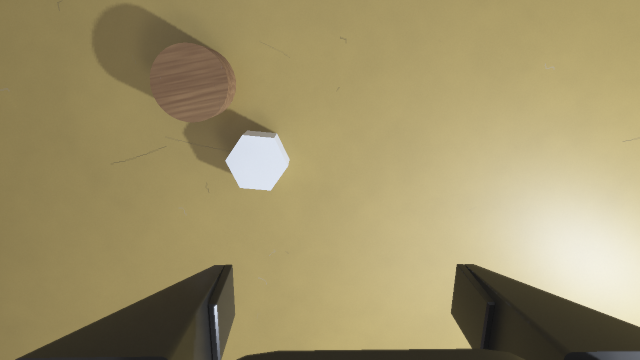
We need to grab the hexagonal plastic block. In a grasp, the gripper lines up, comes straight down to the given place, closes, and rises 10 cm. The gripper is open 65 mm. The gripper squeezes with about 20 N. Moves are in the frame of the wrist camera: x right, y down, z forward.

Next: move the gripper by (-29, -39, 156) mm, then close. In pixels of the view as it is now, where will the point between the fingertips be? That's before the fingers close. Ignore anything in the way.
(290, 171)

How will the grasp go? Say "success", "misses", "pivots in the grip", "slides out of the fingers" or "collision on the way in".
collision on the way in

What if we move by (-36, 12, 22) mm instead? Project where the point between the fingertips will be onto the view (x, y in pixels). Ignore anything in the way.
(238, 305)

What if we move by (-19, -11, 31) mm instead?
(288, 235)
